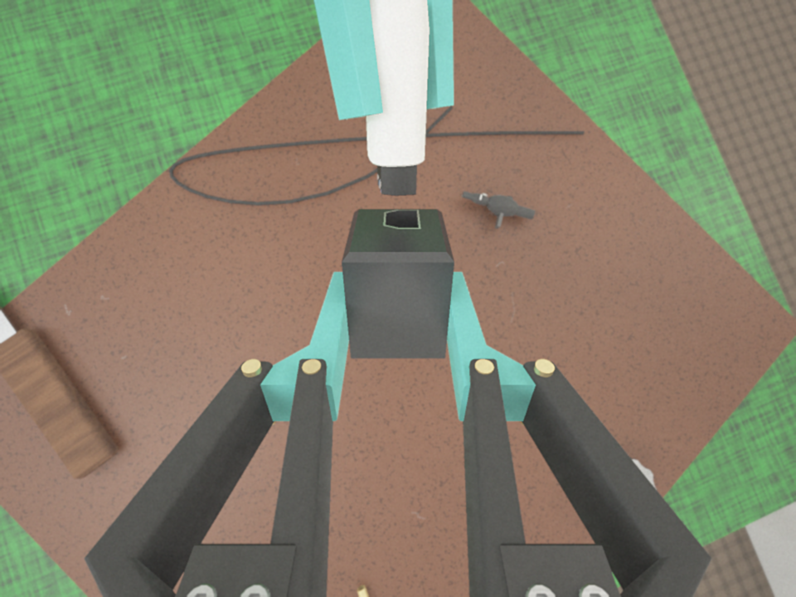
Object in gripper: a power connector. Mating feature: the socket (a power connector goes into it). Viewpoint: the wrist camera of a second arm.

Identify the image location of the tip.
[395, 188]

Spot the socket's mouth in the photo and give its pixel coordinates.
[401, 218]

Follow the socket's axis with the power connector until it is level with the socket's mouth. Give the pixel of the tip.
[395, 217]

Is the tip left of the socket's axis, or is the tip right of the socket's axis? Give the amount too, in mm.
2.1 mm left

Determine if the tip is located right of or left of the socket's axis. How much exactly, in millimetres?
2.1 mm left

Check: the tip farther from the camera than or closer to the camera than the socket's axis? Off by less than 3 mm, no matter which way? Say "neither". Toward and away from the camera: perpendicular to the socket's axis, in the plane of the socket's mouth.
neither

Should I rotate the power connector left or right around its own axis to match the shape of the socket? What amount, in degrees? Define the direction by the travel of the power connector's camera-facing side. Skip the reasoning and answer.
9 deg left

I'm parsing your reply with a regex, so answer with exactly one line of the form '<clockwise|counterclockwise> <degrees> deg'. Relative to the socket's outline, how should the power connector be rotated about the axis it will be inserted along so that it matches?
clockwise 9 deg
